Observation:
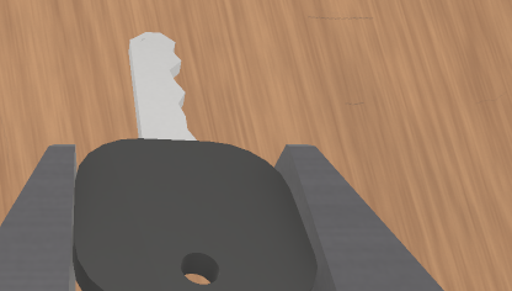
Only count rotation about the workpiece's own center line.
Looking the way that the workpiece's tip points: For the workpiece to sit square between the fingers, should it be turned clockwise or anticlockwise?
Anticlockwise
